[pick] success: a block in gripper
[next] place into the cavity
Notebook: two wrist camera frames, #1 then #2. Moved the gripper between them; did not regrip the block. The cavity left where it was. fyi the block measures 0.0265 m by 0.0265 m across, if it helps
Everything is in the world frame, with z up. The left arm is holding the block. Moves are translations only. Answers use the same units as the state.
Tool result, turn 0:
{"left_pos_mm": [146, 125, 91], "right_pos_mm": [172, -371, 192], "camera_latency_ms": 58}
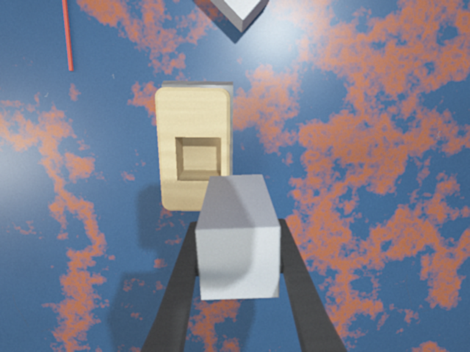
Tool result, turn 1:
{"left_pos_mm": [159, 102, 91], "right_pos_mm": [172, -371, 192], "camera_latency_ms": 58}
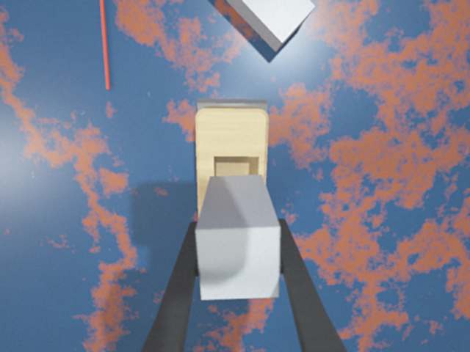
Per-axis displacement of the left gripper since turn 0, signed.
[13, -23, 0]
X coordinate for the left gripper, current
159 mm
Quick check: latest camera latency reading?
58 ms
